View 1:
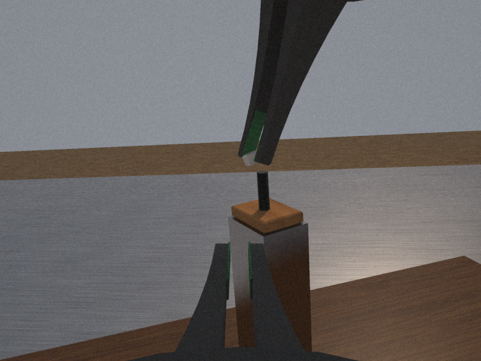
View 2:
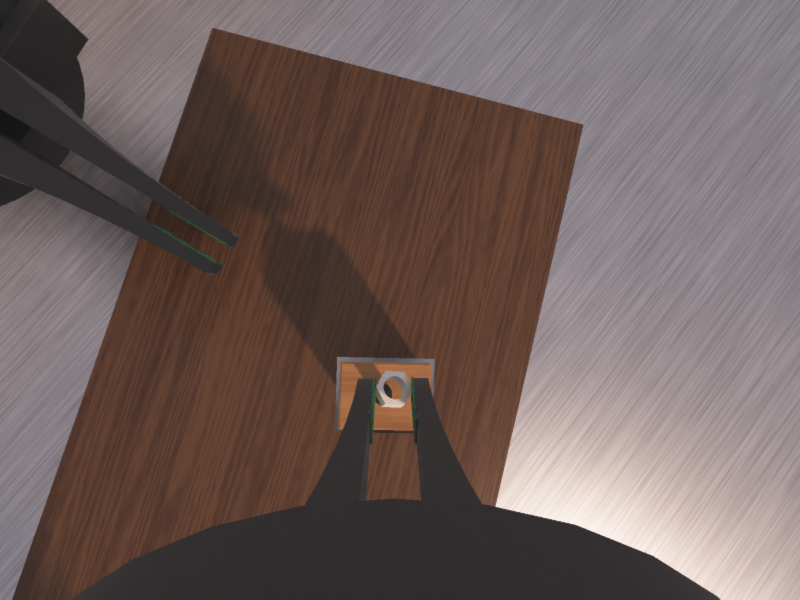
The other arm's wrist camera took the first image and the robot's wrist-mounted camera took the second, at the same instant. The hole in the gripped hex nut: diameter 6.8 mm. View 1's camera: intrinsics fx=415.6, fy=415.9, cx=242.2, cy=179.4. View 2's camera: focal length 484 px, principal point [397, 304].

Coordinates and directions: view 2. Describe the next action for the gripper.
Swing the gripped hex nut's rear end 12.3 degrees left and 14.3 degrees toward the bottom of the picture, pivoting on its leading end. Shift the gripped hex nut 2.6 mm left and 1.6 mm toward the bottom of the picture. Then slide it straight on.
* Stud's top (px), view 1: [262, 171]
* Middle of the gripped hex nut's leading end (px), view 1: [256, 162]
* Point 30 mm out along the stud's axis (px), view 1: [258, 111]
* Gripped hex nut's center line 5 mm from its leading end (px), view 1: [252, 153]
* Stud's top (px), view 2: [382, 395]
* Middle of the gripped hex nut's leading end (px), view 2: [391, 391]
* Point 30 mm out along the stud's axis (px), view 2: [381, 402]
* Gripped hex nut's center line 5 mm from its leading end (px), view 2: [394, 387]
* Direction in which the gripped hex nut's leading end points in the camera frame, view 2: [-0.23, 0.37, 0.90]
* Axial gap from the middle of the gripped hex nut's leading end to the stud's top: 5.0 mm
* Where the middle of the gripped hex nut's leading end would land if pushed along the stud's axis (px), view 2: [391, 390]
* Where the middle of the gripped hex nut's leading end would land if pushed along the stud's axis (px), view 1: [256, 171]
